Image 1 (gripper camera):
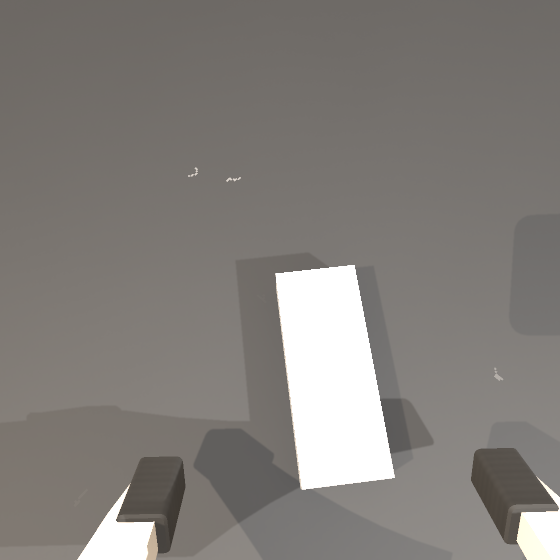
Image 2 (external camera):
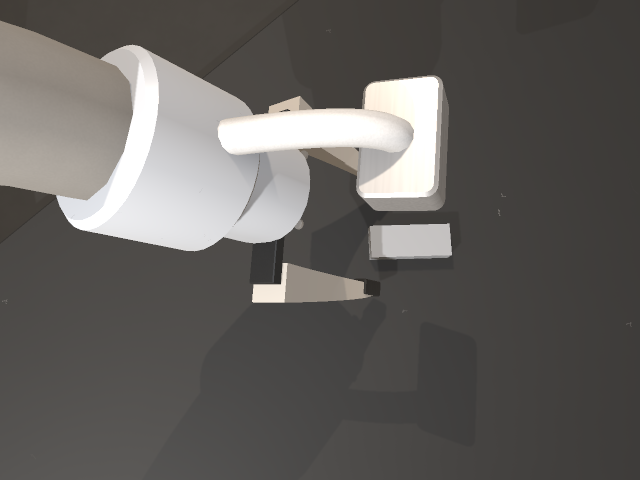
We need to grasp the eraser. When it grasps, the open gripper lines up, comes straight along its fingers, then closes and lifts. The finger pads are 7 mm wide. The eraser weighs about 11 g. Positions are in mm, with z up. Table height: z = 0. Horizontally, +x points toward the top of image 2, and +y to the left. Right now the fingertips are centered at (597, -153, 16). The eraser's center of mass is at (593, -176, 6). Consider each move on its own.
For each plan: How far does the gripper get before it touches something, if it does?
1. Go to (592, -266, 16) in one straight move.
All the way
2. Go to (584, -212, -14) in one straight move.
About 29 mm
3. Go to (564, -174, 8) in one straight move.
About 31 mm
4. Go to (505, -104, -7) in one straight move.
About 62 mm
